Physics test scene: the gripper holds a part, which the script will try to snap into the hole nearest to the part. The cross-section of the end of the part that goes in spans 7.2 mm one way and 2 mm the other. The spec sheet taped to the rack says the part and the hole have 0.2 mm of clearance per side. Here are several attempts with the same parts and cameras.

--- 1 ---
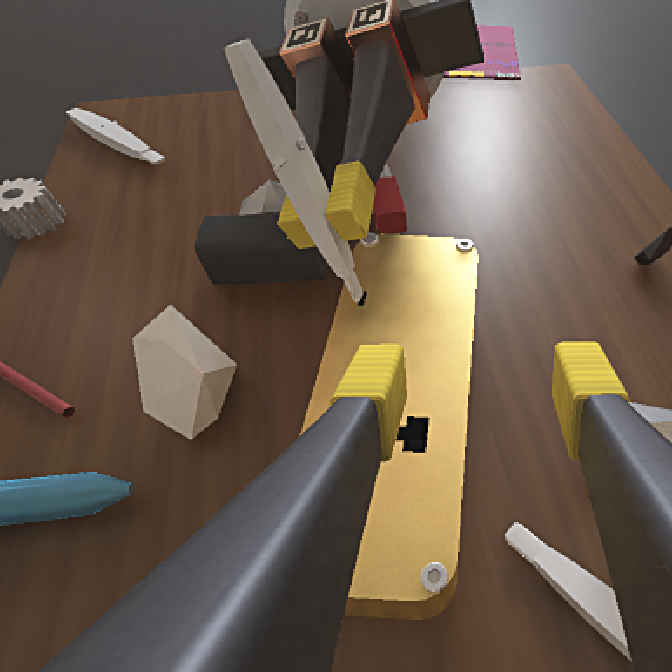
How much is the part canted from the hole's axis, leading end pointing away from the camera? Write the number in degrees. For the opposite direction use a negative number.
-16.0

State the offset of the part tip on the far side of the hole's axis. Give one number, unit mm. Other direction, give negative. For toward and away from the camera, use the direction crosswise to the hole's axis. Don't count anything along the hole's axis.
-2.7

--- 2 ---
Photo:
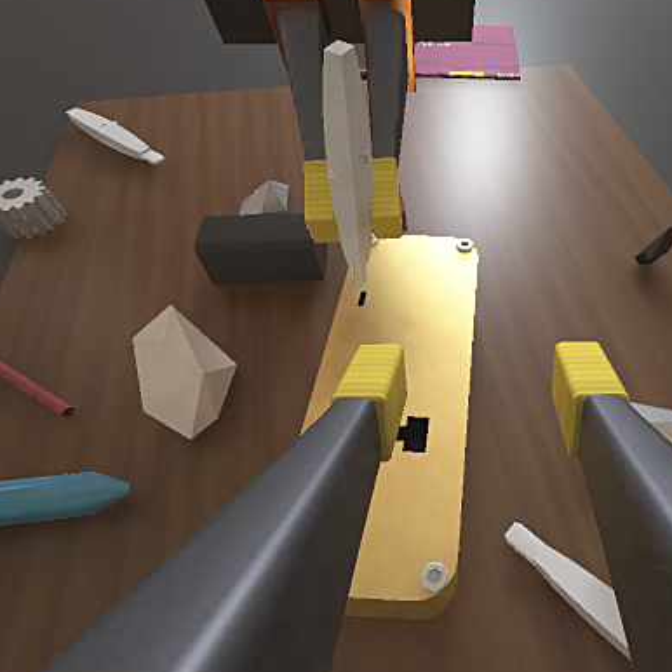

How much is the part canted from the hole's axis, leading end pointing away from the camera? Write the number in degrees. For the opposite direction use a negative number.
+3.0

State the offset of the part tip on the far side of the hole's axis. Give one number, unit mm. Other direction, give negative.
+1.6

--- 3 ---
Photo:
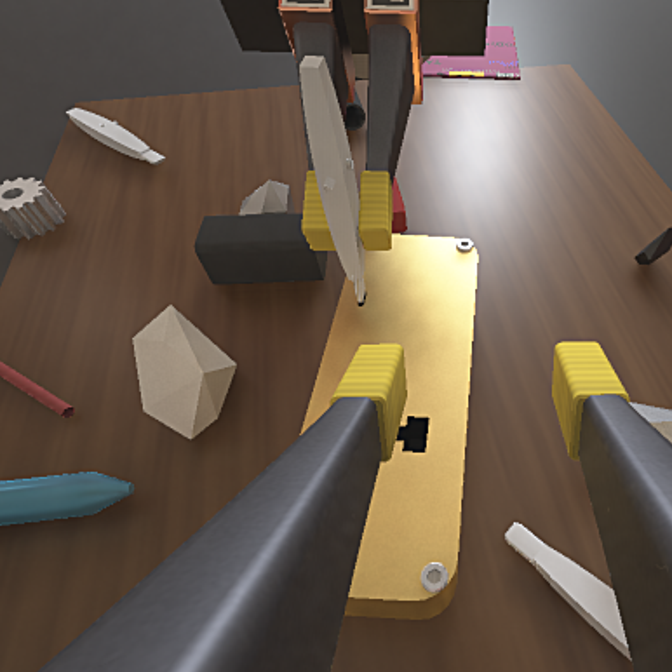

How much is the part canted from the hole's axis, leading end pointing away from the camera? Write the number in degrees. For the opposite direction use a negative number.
0.0

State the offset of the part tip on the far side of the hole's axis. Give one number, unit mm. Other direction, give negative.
0.0

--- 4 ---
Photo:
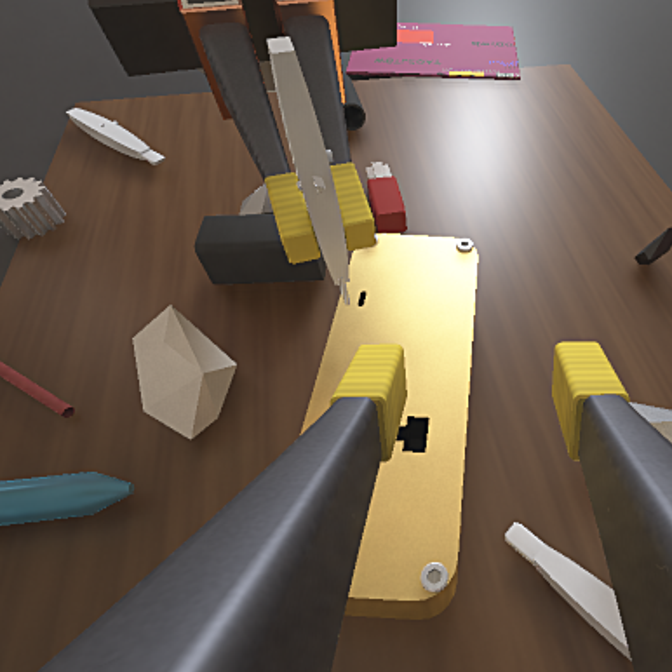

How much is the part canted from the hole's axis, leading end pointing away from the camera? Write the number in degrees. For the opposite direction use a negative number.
+3.9

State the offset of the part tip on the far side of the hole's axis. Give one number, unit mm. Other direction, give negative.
-9.2

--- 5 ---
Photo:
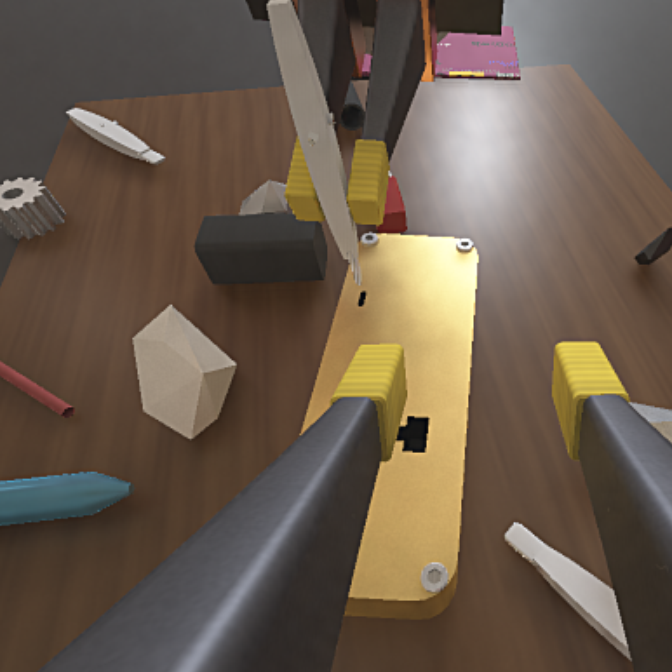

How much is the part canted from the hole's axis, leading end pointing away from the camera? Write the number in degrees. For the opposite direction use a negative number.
-7.9

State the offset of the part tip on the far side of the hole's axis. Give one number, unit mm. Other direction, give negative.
-2.4

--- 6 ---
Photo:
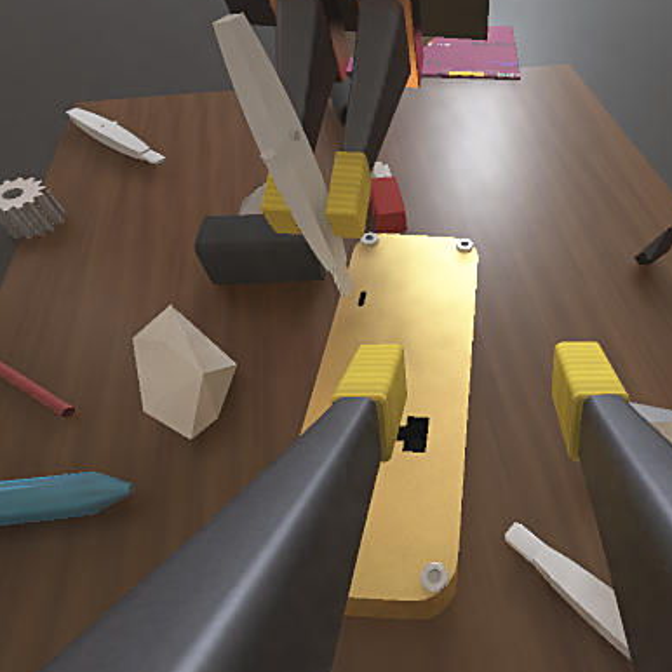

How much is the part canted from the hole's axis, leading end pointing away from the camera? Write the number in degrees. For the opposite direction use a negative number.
-8.7

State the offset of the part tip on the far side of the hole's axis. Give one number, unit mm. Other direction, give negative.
-5.7

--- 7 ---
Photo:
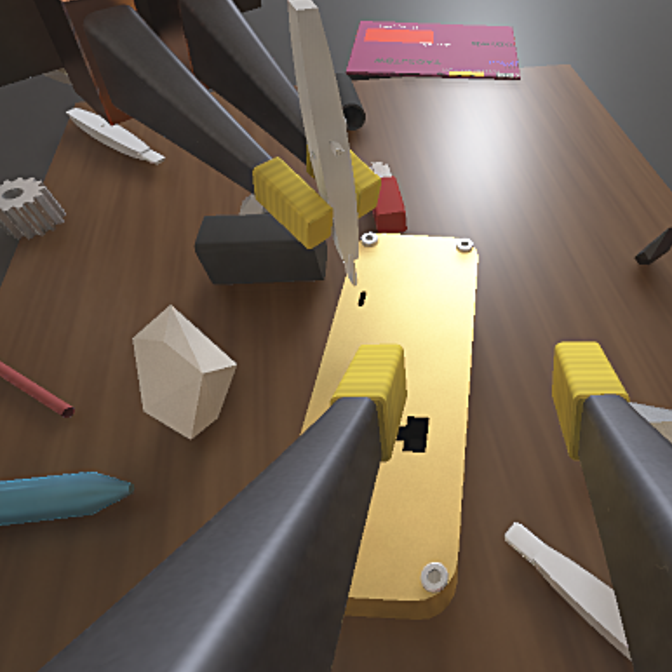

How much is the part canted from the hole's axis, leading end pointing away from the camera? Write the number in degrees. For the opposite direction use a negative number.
+0.7

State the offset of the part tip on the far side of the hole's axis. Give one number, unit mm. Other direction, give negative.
-5.0

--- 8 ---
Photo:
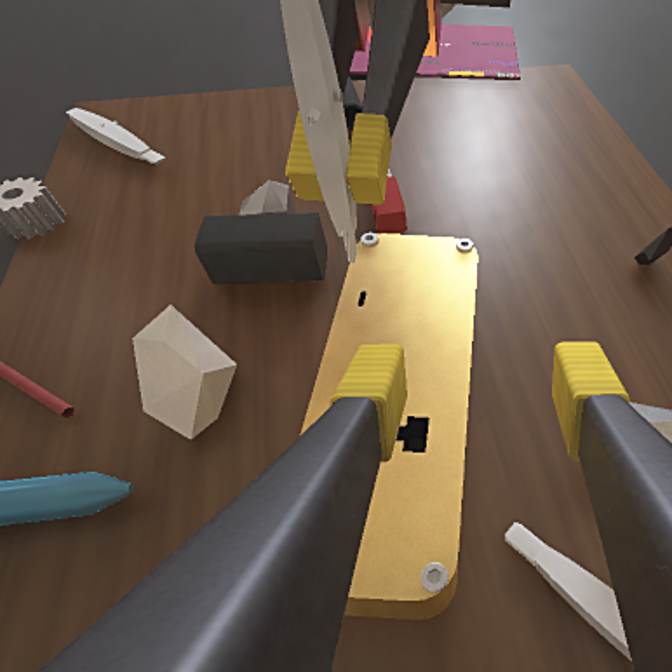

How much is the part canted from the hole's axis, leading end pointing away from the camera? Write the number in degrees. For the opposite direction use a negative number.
0.0

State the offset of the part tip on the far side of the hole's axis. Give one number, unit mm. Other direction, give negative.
0.0
